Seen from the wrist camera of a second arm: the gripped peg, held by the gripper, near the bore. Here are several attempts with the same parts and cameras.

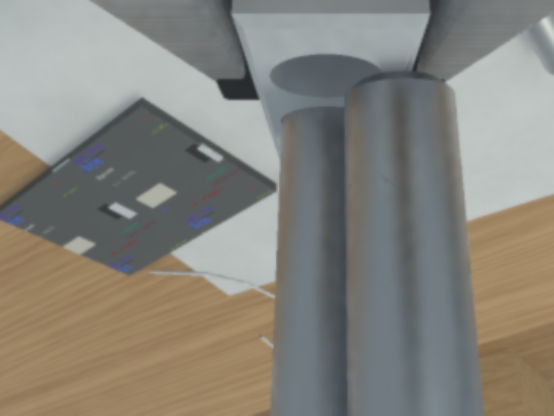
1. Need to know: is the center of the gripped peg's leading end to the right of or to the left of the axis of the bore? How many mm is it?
right, 12.5 mm
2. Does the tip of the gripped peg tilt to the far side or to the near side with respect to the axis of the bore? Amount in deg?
near side, 3°
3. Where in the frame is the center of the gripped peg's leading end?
(398, 86)

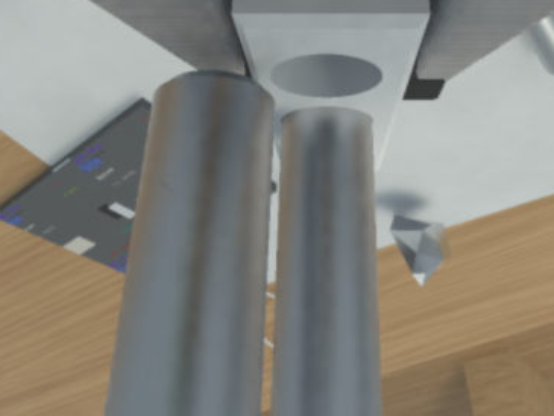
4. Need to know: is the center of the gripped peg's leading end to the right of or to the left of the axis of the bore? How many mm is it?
left, 18.0 mm
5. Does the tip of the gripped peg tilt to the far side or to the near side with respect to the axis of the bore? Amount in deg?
far side, 3°
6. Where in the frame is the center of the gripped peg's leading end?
(216, 90)

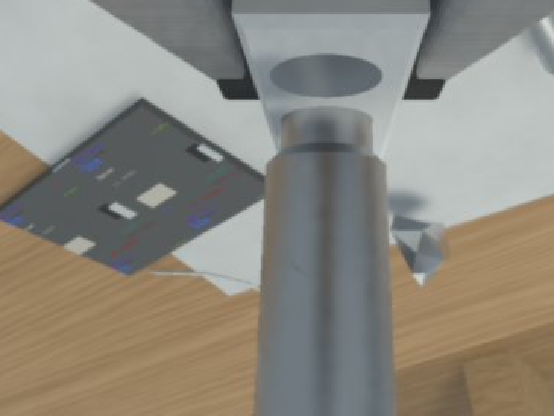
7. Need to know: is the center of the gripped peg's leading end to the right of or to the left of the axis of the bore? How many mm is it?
0.0 mm
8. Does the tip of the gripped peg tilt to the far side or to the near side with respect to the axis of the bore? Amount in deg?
0°
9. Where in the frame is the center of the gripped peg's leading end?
(326, 155)

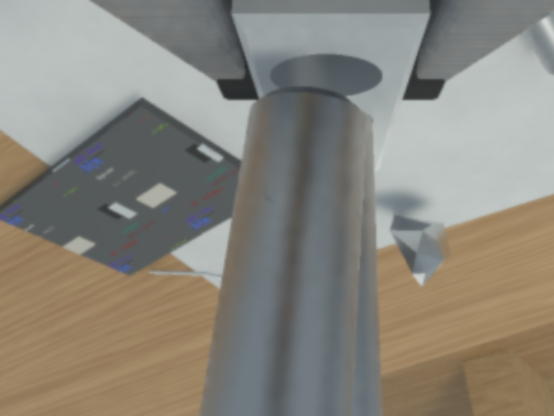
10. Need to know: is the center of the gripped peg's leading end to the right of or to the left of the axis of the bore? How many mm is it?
left, 2.7 mm
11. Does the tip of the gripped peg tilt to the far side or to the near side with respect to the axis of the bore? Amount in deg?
far side, 4°
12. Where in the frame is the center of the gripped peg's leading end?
(309, 106)

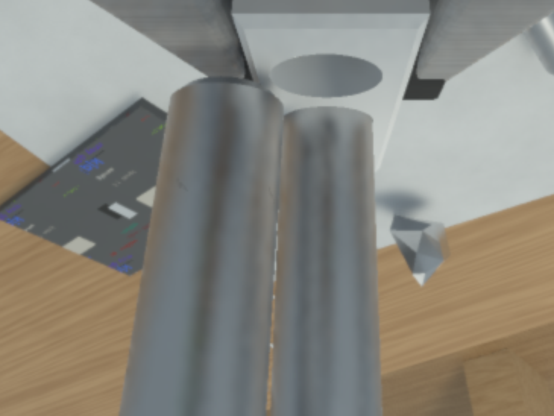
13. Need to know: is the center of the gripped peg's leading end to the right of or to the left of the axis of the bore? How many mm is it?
left, 16.4 mm
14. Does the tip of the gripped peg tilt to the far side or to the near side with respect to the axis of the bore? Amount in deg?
far side, 3°
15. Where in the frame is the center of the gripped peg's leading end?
(229, 95)

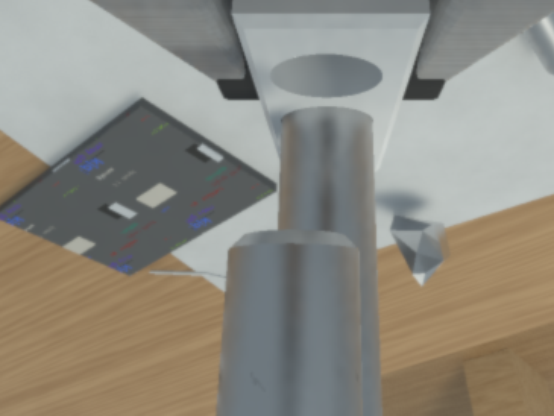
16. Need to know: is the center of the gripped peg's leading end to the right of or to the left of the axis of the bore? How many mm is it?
left, 4.7 mm
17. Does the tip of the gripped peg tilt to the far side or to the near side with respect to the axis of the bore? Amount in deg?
0°
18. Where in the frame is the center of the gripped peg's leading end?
(294, 236)

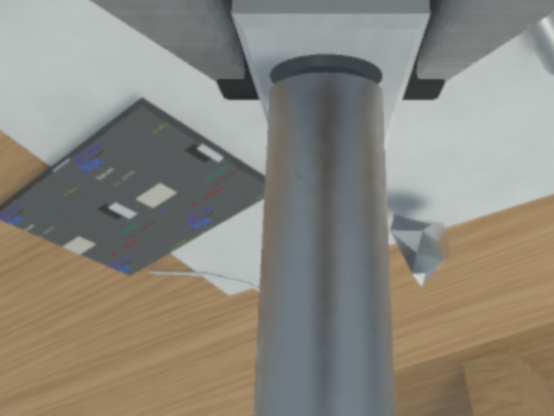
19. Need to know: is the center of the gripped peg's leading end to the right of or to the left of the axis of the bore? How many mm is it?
0.0 mm
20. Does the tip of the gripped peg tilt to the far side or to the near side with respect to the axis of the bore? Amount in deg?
0°
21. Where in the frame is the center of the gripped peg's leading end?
(326, 83)

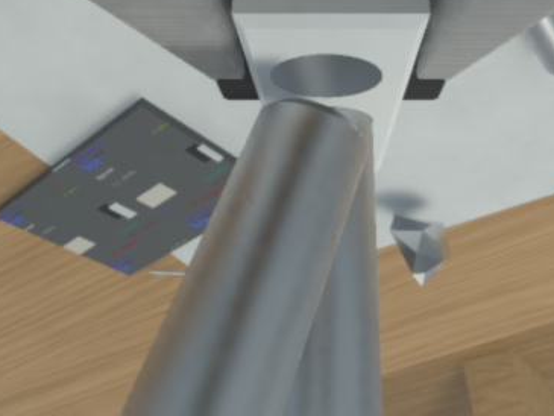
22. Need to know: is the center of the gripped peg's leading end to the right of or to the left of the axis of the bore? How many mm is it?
left, 1.5 mm
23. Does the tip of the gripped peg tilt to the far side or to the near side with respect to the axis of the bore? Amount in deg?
far side, 8°
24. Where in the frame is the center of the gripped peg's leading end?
(317, 123)
